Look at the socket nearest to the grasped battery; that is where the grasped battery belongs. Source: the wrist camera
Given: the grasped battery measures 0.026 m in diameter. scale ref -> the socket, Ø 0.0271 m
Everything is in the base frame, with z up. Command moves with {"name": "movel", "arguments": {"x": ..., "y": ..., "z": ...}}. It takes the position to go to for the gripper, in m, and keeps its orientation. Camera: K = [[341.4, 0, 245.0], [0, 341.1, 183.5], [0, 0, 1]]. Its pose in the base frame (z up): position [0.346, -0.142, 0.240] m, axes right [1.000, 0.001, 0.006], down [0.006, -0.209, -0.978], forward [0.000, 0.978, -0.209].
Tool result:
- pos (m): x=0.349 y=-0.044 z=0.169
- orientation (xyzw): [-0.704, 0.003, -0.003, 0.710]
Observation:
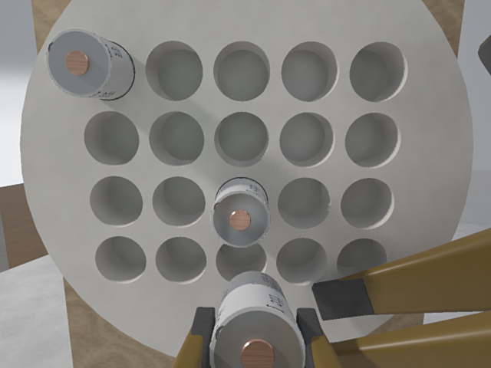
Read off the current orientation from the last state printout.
[-0.704, 0.003, -0.003, 0.710]
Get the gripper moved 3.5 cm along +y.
{"name": "movel", "arguments": {"x": 0.349, "y": -0.009, "z": 0.169}}
